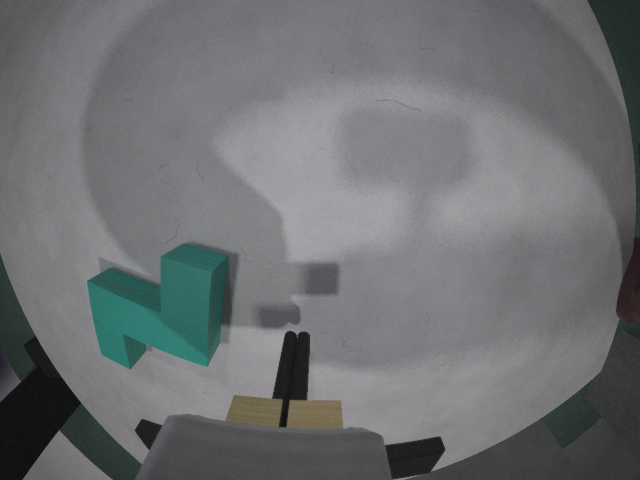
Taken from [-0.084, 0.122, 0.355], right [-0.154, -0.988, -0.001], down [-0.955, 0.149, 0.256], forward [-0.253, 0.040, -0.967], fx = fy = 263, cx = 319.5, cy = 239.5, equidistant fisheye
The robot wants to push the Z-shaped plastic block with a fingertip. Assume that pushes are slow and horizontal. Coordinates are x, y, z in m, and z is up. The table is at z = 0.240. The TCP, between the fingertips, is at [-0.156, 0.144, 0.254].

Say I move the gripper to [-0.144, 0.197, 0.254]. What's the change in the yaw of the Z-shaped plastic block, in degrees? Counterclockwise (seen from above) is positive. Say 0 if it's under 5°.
0

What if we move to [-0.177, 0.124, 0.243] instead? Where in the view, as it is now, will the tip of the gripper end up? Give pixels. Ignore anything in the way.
[342, 351]

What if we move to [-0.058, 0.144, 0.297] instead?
[209, 81]
